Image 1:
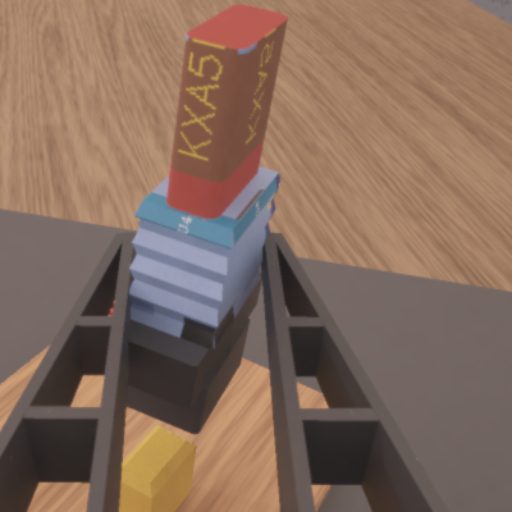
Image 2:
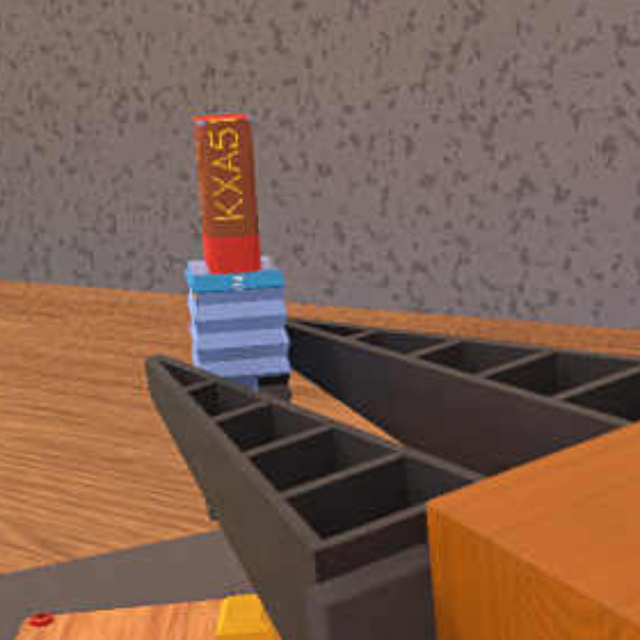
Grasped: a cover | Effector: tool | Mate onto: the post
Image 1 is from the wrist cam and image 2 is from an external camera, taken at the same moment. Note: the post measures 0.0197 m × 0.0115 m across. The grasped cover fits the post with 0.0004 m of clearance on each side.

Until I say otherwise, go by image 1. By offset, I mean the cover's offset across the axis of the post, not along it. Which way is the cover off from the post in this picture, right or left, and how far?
Right, 4.7 mm
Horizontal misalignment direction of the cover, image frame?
right
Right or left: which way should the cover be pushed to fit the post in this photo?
It should be pushed to the left.
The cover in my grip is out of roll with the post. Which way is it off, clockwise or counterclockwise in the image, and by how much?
Counterclockwise, by 8°.
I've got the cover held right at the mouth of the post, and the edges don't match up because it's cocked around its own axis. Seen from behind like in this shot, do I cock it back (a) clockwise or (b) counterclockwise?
a
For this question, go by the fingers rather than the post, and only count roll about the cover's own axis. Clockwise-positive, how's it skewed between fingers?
+23°
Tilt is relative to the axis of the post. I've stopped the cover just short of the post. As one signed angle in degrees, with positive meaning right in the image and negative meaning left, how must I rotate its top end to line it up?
-2°
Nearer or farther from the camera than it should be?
farther
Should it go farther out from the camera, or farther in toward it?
Farther in toward the camera, 1.3 mm.
